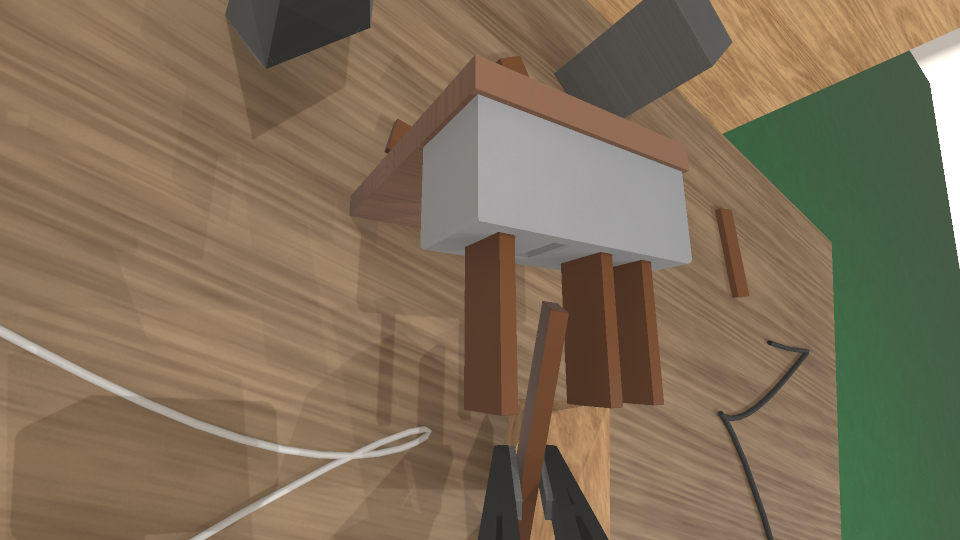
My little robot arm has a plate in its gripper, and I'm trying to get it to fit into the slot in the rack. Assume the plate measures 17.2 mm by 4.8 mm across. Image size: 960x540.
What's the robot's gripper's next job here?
Swing the plate's back end 12° right and 15° toward the camera, pivoting on its tip. Roll it 32° clockwise, as seen from its back end. Move the plate 3.5 mm left and 0.7 mm away from the camera. Then guide it straight in.
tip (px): (554, 306)
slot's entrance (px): (540, 251)
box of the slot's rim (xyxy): [514, 243, 568, 259]
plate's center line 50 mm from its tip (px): (525, 475)
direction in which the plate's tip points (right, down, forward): [0.16, -0.99, -0.06]
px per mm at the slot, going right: 3.5
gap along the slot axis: 16.2 mm
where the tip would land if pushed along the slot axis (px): (552, 250)
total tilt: 19°
